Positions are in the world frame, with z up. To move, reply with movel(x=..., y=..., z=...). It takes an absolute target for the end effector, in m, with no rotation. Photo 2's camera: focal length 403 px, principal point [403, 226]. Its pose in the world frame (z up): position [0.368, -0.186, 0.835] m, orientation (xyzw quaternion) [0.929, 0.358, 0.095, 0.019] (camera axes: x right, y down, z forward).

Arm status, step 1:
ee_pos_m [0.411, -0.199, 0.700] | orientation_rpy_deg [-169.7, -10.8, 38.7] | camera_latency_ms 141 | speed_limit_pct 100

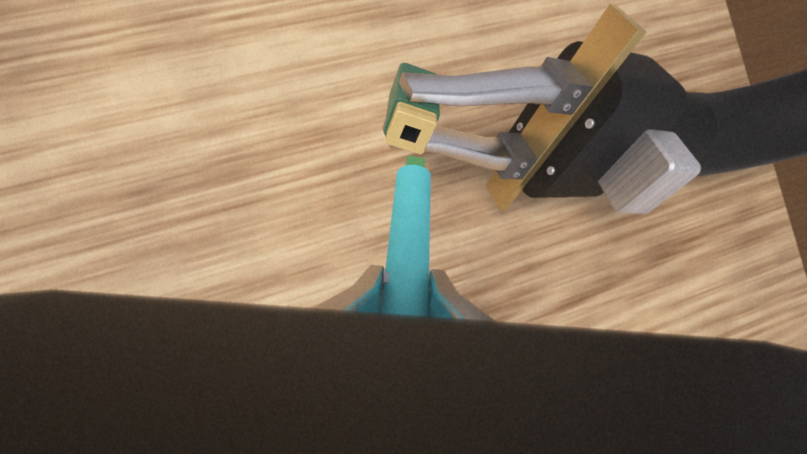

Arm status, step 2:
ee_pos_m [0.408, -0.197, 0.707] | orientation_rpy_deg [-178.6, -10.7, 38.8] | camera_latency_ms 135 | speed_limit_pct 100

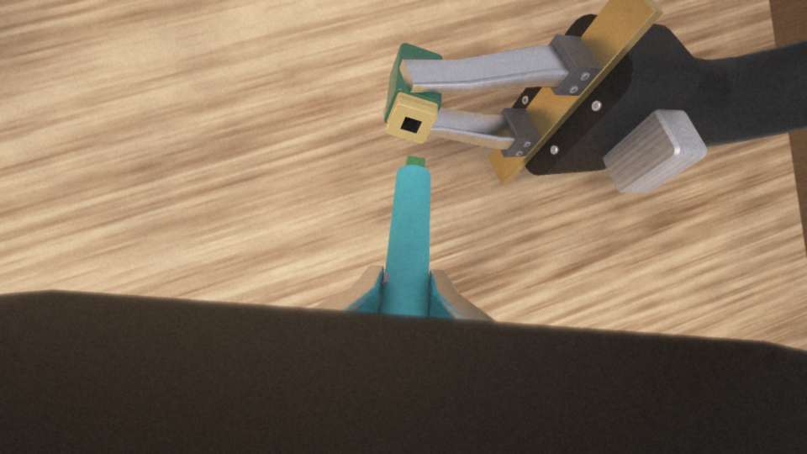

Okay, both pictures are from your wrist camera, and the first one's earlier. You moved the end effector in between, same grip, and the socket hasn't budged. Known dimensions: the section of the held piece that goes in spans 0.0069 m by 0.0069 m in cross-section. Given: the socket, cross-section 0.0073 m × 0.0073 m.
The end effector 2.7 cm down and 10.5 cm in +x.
movel(x=0.513, y=-0.197, z=0.680)
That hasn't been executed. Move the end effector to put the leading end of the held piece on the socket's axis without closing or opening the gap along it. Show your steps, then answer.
Now at [0.408, -0.197, 0.707]
Move by [0.001, -0.004, -0.005]
x: 0.408 + 0.001 = 0.409
y: -0.197 - 0.004 = -0.201
z: 0.707 - 0.005 = 0.702
Answer: movel(x=0.409, y=-0.201, z=0.702)
